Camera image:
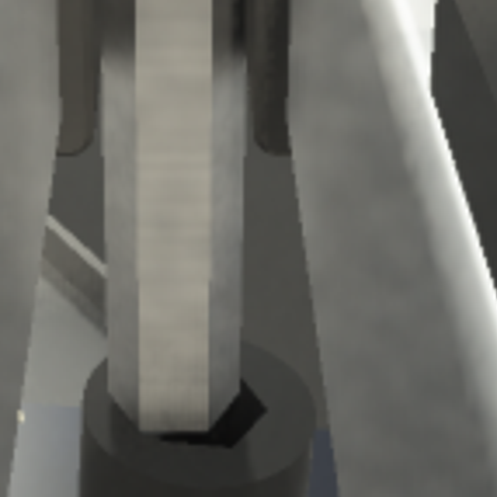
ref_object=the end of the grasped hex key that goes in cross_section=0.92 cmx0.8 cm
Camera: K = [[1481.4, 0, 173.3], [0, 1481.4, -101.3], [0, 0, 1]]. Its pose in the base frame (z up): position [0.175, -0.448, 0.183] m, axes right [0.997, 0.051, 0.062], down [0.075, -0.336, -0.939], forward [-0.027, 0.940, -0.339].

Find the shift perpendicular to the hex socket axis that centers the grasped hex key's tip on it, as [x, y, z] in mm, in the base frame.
[1.8, 0.1, 0.0]
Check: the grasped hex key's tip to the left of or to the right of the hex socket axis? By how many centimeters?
0.18 cm left
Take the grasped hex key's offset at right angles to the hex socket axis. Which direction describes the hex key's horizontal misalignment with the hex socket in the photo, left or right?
Left
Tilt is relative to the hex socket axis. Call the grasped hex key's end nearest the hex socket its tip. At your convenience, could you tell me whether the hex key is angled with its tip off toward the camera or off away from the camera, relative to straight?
Away
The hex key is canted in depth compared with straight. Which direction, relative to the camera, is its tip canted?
Away from the camera
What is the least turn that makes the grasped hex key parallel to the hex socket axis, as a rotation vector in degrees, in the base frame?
[-2, 3, 0]
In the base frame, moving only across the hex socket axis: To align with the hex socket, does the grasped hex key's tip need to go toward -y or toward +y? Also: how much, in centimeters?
0.01 cm +y
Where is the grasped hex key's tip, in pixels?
(173,397)
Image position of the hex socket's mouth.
(199,404)
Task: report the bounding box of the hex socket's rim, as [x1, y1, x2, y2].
[134, 364, 263, 447]
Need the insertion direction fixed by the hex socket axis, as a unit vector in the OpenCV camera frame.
[-0.06, 0.94, 0.34]
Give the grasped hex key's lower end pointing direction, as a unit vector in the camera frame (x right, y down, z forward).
[0.00, 0.93, 0.37]
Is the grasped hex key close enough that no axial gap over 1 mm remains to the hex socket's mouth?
yes
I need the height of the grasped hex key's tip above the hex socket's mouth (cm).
0.04
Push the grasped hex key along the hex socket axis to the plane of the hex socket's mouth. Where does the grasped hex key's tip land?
(173,402)
